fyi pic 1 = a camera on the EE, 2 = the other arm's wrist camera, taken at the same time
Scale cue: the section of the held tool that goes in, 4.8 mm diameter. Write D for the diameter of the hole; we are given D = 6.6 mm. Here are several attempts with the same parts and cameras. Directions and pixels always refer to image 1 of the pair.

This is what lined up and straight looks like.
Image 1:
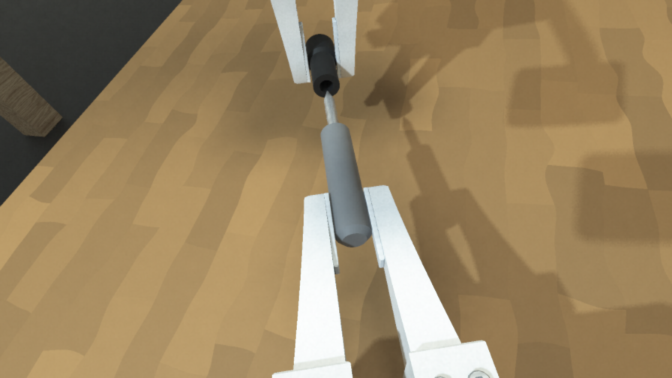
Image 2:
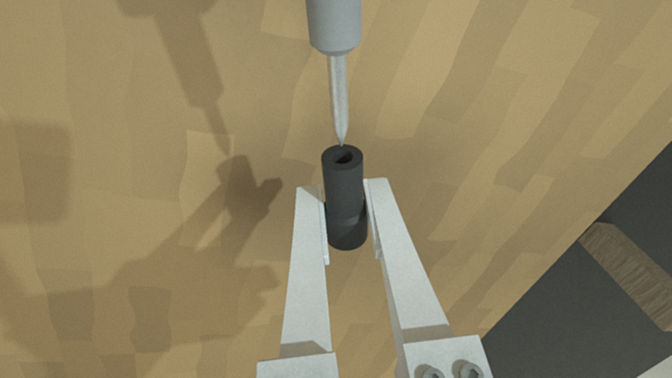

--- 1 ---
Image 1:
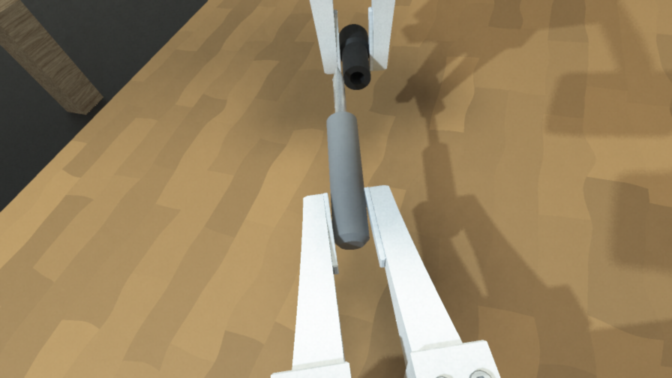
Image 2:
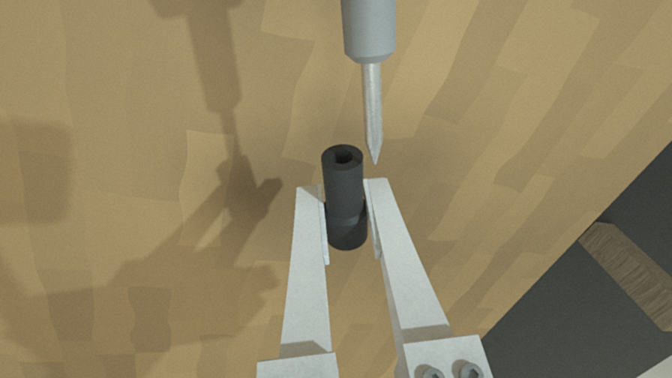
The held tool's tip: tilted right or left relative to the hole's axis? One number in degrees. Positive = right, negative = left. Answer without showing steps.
-1
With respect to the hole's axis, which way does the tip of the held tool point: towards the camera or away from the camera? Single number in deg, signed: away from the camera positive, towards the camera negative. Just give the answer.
-11
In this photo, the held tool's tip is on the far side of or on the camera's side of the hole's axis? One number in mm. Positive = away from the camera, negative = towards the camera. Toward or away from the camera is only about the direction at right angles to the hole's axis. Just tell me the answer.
-7.7
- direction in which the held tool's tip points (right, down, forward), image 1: [-0.06, -0.87, 0.49]
